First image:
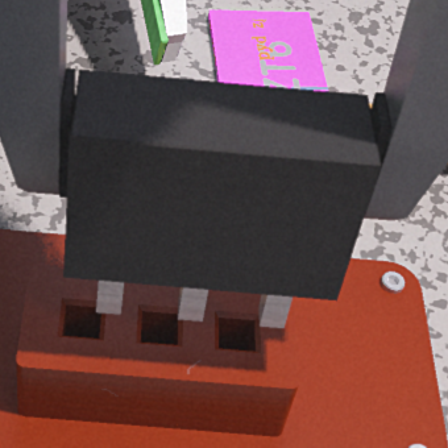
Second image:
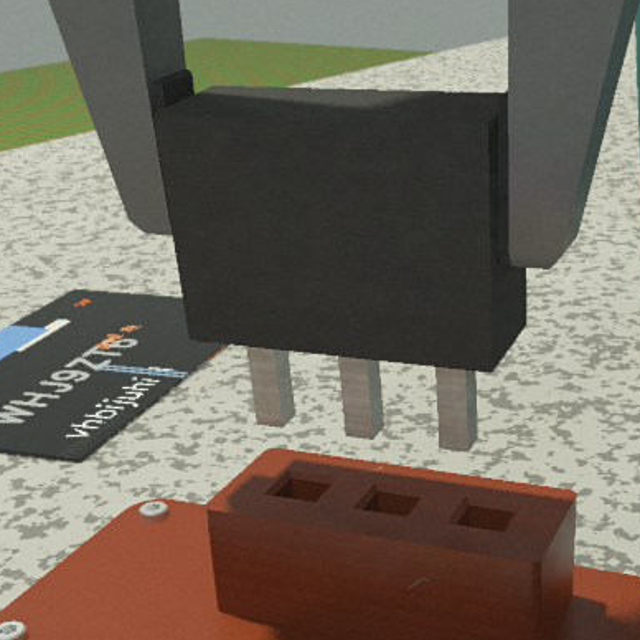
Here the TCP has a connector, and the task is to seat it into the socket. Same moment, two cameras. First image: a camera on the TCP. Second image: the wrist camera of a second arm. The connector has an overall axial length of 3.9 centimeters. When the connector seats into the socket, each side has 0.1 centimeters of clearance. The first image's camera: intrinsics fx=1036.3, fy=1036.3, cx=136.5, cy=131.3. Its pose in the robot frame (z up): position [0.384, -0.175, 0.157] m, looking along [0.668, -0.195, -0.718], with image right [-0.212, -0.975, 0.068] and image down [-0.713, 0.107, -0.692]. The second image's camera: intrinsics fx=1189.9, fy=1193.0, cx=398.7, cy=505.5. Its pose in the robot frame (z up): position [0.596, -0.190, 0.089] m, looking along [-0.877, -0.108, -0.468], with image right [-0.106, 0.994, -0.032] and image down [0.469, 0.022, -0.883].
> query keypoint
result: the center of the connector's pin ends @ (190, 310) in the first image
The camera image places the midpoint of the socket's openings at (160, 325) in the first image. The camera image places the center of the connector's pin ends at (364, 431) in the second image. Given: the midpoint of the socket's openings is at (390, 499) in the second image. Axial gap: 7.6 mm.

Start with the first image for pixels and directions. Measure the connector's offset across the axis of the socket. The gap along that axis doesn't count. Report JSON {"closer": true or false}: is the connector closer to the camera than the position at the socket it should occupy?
{"closer": true}
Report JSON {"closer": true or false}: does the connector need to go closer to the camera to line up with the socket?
{"closer": false}
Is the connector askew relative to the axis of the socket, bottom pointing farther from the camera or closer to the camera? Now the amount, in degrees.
Closer, 3.8 deg
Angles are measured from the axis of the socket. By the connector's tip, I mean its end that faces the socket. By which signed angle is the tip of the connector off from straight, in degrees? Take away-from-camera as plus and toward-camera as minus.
-3.8°
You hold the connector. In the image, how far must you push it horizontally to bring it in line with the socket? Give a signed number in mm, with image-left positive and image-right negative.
+4 mm
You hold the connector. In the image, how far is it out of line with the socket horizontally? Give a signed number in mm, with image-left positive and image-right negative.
-4 mm
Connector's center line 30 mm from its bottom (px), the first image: (216, 164)
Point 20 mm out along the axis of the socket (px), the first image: (172, 245)
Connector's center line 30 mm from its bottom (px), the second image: (344, 185)
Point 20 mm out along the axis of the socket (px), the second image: (384, 343)
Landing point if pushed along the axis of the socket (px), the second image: (367, 487)
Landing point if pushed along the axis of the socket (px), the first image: (185, 339)
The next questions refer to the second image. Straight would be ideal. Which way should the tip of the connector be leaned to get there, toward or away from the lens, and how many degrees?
Toward the lens, 3.4°
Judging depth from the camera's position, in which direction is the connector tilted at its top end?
Toward the camera's position
